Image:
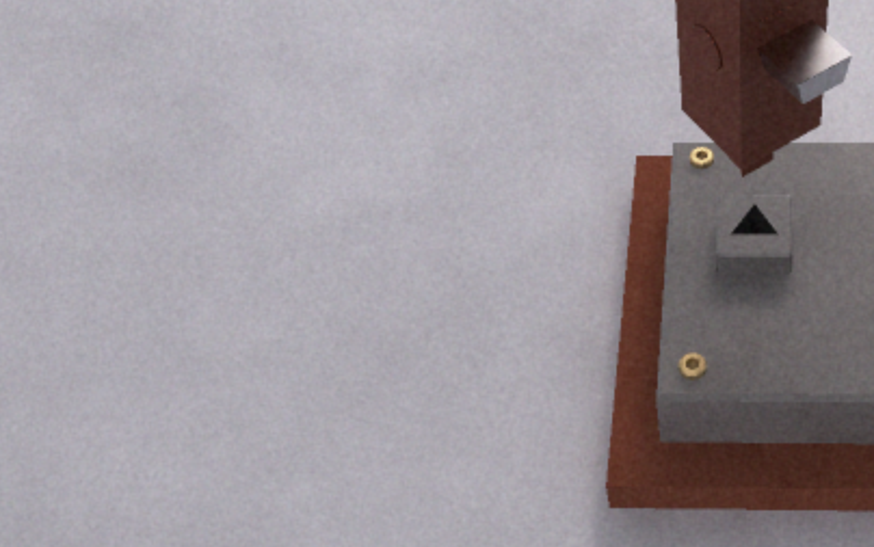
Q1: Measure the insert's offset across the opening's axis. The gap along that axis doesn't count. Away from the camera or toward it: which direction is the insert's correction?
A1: Away from the camera.

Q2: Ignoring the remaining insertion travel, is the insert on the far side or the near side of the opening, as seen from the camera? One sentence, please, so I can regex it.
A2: It is on the near side.

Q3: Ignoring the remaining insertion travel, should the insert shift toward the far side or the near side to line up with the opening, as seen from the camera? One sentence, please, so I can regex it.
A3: It should shift toward the far side.

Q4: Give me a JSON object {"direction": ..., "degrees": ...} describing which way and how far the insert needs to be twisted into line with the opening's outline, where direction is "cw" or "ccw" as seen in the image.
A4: {"direction": "cw", "degrees": 37}

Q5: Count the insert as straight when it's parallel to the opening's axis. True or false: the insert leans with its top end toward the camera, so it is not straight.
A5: True

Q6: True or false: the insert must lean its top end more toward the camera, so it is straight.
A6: False
